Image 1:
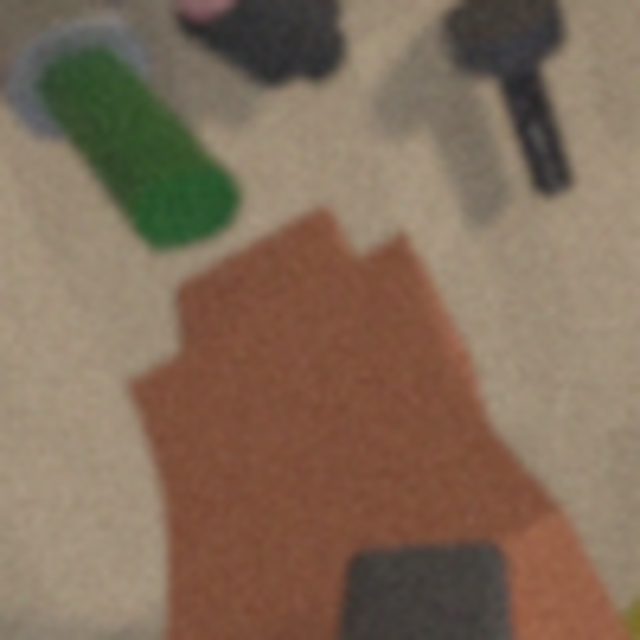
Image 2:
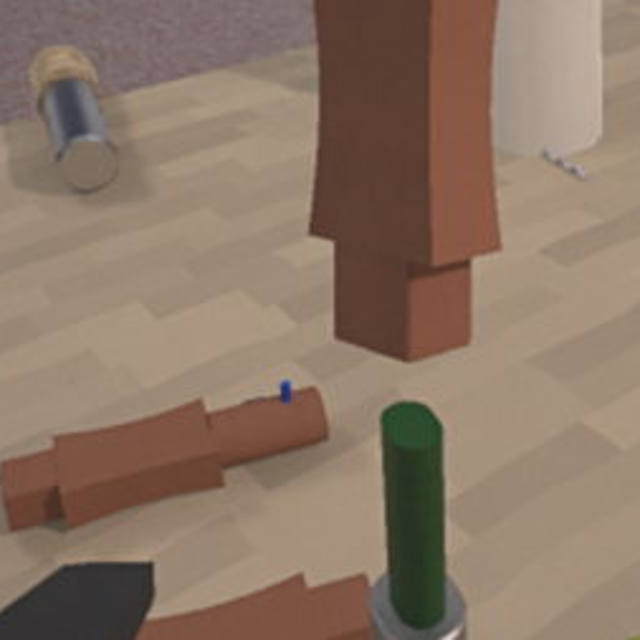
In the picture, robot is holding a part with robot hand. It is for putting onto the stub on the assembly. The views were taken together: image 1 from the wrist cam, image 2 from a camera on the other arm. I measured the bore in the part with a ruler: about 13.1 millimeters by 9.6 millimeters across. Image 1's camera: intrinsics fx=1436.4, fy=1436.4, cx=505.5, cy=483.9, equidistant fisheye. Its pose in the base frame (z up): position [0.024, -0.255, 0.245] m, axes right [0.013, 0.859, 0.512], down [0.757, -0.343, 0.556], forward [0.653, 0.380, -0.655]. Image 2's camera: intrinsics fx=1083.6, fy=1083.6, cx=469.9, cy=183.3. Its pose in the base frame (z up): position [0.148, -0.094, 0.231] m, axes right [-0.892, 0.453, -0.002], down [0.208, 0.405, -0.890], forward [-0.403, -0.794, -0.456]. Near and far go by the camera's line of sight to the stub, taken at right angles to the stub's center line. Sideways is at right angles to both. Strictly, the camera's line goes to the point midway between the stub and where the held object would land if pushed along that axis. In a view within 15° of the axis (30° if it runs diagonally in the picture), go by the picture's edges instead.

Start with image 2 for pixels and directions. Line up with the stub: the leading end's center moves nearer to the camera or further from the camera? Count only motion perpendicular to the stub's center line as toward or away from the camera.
further
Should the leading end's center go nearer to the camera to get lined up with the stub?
no
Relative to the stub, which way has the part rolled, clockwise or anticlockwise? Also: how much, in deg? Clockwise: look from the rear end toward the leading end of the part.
19.4° anticlockwise
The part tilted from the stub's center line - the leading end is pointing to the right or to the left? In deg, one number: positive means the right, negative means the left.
-2.2
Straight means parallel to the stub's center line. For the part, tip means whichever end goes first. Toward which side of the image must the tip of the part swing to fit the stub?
Right
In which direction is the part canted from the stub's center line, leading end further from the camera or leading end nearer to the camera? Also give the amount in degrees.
17.4° nearer
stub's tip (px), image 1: [188, 209]
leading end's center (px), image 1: [279, 300]
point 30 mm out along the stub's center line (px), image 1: [308, 353]
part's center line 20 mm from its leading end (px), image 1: [310, 396]
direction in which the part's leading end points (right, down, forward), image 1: [-0.26, -0.51, 0.82]
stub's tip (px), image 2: [411, 424]
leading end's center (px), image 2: [402, 341]
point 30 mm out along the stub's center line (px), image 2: [406, 260]
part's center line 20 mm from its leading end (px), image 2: [402, 208]
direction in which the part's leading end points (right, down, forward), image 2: [-0.01, 0.99, 0.17]
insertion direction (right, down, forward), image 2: [0.00, 0.89, 0.46]
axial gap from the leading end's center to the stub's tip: 17.9 mm
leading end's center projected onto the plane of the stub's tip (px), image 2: [405, 436]
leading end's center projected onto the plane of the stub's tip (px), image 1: [211, 220]
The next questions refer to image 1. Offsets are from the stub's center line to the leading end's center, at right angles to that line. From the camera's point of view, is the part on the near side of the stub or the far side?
The far side.
